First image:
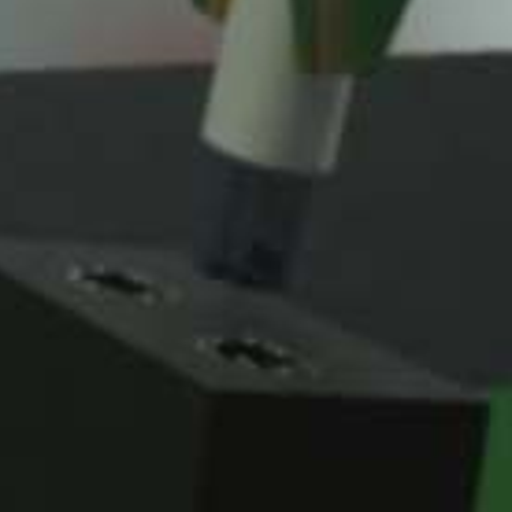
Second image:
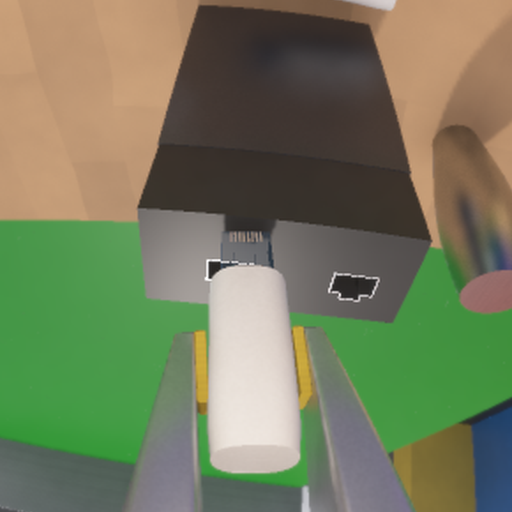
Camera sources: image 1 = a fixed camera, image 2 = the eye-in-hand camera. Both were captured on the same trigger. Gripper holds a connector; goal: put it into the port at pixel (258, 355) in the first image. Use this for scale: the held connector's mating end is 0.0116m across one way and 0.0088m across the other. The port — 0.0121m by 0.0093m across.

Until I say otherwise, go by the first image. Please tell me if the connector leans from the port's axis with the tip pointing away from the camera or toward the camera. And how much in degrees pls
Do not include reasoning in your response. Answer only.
4 deg away

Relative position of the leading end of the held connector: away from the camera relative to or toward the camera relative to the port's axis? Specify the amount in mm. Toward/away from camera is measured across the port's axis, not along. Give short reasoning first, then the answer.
The first image: tip at [238, 276], port at [258, 355]
The second image: tip at [245, 241], port at [353, 285]
Let g be the gap along the axis, d the offset away from the first image's camera, and s the offset to the right in the first image
s ≈ -3.5 mm
In the first image it looks 8.7 mm out along the axis: 0.98 g + 0.19 d = 8.7
In the second image it looks -13.9 mm out along the axis: 0.74 g - 0.51 d - 0.44 s = -13.9
Solving: g = 2.3 mm, d = 33.7 mm
Answer: 33.7 mm away

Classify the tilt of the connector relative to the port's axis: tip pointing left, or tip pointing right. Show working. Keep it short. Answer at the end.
Tip at [238, 276]
20 mm back along its center line: [274, 115]
If it were straight, that would be at [263, 111]
The difference has a component of 10.8 px right
At about 8.48 px/mm, that's 10.8 / 8.48 = 1.3 mm
Its tail end leans asin(1.3 / 20) = 4° that way, so its tip points left
Answer: Left

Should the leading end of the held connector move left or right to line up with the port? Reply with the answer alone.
Right
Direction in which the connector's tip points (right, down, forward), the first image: [-0.20, 0.98, 0.09]
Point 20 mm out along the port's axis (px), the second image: [360, 345]
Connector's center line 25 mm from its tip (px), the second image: [249, 320]
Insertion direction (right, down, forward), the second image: [0.10, -0.80, 0.59]
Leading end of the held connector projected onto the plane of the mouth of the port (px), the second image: [245, 234]
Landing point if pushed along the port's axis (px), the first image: [235, 295]
